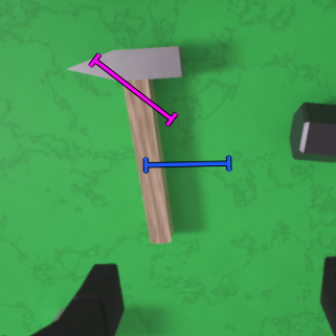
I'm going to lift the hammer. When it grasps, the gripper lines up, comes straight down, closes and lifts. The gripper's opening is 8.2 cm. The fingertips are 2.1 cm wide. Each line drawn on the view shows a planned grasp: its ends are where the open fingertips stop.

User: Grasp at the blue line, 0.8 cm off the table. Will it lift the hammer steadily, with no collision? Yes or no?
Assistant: No
